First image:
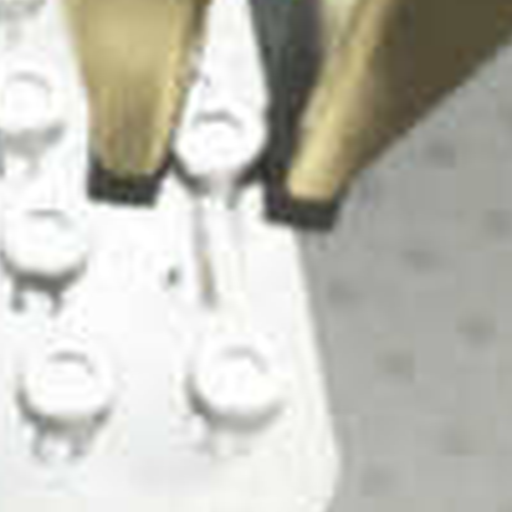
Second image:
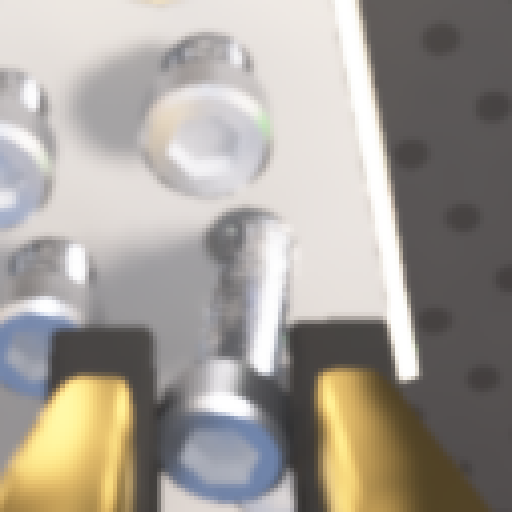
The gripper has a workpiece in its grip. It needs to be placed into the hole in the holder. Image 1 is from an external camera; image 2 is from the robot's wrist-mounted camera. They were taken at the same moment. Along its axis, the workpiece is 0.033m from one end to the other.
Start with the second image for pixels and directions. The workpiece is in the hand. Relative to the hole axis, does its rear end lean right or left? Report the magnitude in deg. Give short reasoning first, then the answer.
Tip at [261, 246]
30 mm back along its center line: [223, 436]
If it were straight, that would be at [267, 438]
The difference has a component of 44.1 px left
At about 11.22 px/mm, that's 44.1 / 11.22 = 3.9 mm
Its rear end leans asin(3.9 / 30) = 7° that way, so its tip points right
Final answer: 7° left
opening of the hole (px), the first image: [198, 286]
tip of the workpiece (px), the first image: [211, 284]
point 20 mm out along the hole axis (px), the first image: [222, 195]
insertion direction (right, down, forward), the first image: [-0.02, 0.66, 0.75]
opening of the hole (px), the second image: [246, 243]
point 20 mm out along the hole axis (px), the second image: [248, 364]
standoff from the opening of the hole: 0.6 mm
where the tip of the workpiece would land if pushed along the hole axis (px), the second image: [261, 243]
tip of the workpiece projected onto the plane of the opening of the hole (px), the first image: [211, 287]

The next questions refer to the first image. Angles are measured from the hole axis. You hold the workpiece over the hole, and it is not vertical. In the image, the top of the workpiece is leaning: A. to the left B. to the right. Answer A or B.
A

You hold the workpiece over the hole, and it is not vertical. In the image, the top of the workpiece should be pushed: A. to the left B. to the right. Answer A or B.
B
